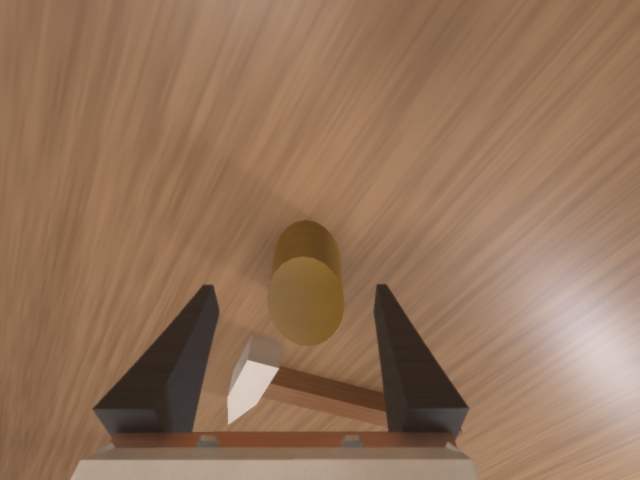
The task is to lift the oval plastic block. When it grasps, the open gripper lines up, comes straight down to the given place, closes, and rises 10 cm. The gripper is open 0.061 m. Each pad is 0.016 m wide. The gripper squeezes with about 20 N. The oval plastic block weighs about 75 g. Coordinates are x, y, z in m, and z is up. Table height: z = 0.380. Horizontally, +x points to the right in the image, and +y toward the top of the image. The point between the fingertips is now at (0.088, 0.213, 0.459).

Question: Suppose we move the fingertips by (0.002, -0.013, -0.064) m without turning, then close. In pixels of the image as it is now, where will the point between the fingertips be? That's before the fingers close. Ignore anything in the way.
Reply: (307, 231)

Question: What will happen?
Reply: It slips out as the fingers close.

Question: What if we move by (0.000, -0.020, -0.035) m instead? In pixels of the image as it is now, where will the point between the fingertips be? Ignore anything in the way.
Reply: (301, 276)

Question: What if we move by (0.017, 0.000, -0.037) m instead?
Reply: (337, 241)
